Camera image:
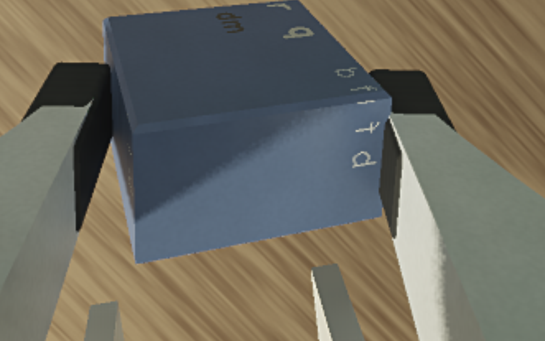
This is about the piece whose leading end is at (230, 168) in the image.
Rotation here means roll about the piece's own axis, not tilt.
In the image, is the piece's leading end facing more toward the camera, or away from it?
away

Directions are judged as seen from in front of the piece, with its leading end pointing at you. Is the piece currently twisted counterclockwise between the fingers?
no

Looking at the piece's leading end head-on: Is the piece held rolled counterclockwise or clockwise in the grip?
clockwise
